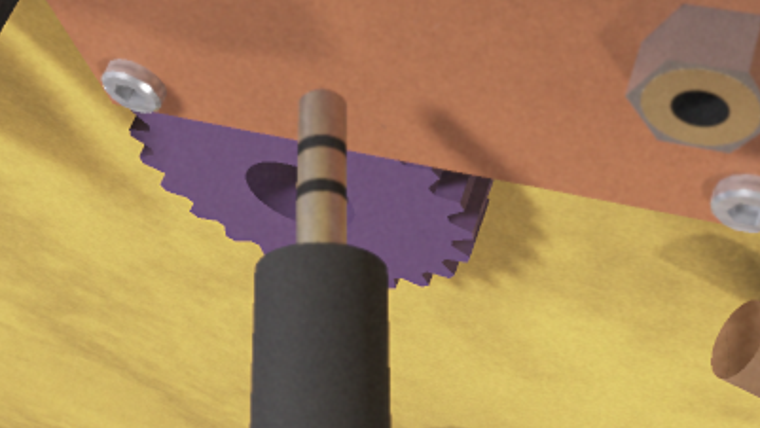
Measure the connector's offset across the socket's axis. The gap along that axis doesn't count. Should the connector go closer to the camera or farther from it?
Closer

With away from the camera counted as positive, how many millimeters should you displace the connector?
-10 mm

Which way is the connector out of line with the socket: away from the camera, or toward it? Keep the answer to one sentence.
It is out of line away from the camera.

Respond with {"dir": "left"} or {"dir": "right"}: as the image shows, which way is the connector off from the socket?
{"dir": "left"}

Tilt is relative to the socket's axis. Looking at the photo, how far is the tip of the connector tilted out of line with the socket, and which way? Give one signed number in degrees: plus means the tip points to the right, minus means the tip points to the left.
-20°

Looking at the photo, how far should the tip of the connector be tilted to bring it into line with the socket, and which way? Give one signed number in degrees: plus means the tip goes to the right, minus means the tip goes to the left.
20°

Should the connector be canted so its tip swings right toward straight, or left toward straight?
Right
